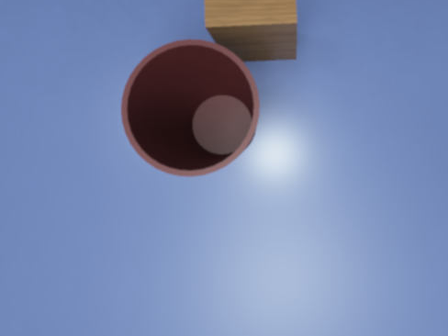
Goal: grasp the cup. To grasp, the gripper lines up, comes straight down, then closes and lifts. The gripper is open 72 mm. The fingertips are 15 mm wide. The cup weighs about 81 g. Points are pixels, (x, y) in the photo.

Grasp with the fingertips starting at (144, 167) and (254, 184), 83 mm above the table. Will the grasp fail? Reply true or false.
true
